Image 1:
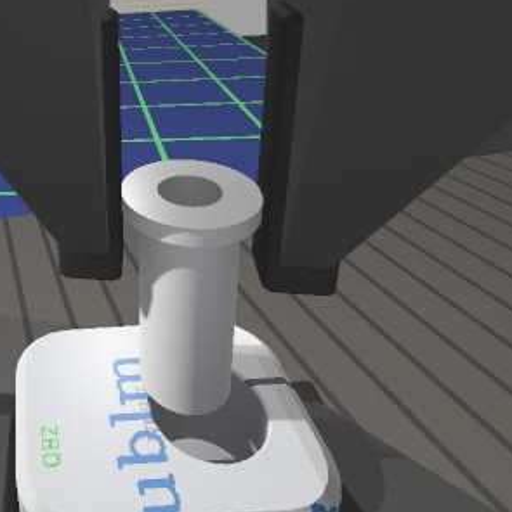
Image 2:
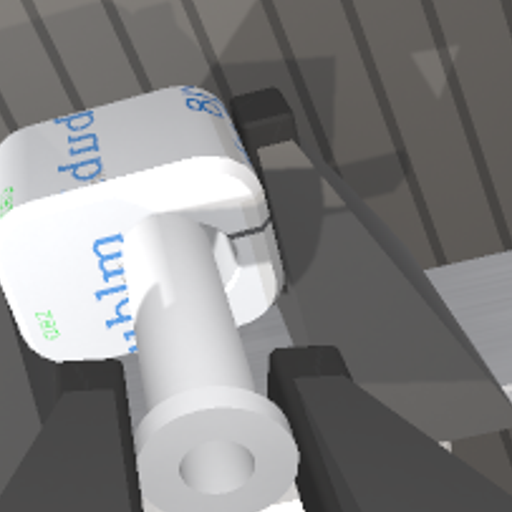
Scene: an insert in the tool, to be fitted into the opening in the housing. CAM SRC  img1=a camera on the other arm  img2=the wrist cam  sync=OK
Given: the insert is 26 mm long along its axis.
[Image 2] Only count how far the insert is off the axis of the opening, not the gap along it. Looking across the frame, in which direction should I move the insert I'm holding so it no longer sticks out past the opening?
To the right.

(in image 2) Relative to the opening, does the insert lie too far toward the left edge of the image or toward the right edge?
It lies too far toward the left edge.

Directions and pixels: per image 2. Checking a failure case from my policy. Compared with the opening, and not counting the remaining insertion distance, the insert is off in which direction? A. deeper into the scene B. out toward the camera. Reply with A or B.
B
